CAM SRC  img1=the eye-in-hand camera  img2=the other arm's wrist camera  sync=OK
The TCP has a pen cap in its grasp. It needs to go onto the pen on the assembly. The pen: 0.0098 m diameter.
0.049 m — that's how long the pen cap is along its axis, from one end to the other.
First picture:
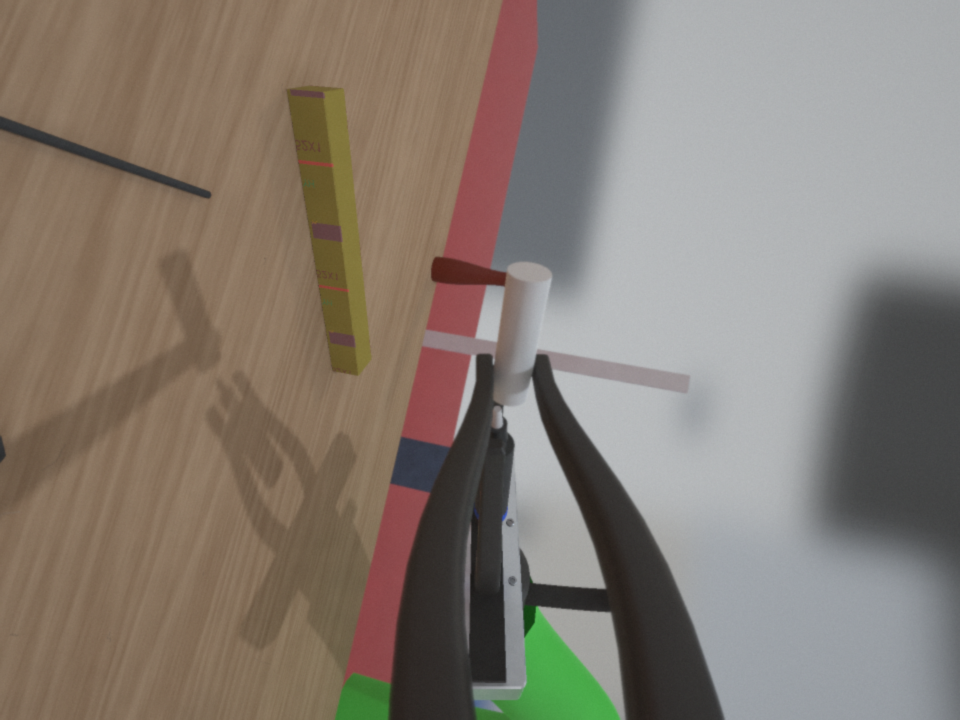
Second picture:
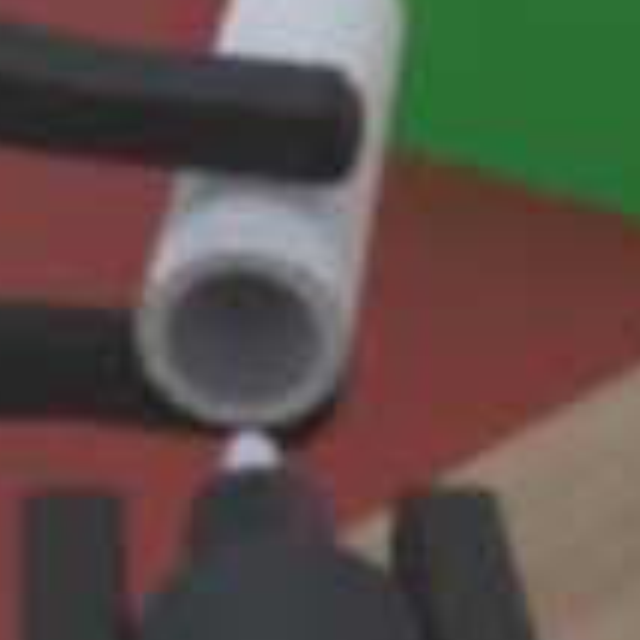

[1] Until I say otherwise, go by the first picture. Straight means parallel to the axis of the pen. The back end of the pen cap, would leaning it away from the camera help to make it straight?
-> No

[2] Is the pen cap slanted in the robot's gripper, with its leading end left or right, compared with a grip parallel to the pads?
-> Left

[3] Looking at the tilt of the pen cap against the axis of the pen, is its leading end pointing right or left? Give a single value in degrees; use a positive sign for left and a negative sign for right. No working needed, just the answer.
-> 4

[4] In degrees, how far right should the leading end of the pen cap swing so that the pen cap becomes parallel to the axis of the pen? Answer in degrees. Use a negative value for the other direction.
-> 4
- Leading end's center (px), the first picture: (508, 394)
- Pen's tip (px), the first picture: (497, 408)
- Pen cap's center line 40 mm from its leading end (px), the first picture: (525, 298)
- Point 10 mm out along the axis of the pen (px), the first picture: (498, 391)
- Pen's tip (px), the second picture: (249, 453)
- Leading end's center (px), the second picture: (241, 339)
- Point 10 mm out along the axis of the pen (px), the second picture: (240, 380)
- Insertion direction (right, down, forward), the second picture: [0.00, 0.51, -0.86]
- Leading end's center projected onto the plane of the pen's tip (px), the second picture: (250, 401)
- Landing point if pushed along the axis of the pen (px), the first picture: (507, 409)

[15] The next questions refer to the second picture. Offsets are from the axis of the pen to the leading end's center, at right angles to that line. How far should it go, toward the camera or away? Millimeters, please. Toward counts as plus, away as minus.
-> -4 mm

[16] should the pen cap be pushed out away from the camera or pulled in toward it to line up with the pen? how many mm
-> pushed out away from the camera, 4 mm
